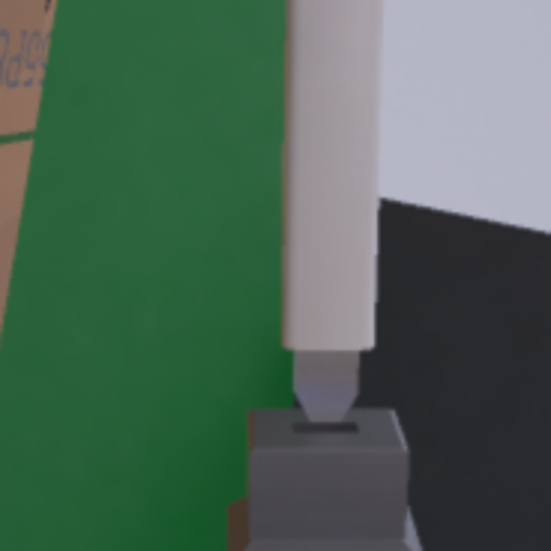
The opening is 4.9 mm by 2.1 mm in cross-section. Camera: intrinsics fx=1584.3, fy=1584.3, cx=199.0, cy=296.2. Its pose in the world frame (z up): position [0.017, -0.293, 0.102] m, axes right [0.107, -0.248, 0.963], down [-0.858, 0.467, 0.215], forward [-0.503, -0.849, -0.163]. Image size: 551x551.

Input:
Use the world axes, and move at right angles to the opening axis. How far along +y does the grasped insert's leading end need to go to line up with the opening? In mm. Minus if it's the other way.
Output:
0.0
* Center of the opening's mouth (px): (325, 427)
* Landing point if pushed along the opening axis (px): (325, 427)
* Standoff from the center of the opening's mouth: 0.5 mm
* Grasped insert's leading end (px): (325, 420)

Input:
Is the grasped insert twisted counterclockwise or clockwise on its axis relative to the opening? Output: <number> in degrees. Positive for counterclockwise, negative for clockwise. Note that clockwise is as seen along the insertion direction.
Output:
0
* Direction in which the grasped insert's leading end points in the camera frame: [0.00, 0.96, 0.28]

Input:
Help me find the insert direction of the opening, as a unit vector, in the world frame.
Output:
[-0.96, 0.21, 0.16]

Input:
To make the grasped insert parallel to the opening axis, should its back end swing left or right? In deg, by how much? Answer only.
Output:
0°

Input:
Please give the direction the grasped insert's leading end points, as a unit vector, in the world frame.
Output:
[-0.96, 0.21, 0.16]

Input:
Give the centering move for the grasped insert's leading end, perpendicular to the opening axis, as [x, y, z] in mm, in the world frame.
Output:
[0.0, 0.0, 0.0]

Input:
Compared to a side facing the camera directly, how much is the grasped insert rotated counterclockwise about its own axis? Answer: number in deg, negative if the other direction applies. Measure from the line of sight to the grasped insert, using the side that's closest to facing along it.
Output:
5
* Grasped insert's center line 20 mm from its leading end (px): (331, 156)
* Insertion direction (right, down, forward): [0.00, 0.96, 0.28]
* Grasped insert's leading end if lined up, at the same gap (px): (325, 420)

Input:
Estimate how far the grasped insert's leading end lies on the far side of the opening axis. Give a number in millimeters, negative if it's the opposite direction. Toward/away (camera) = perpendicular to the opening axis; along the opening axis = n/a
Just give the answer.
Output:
0.0
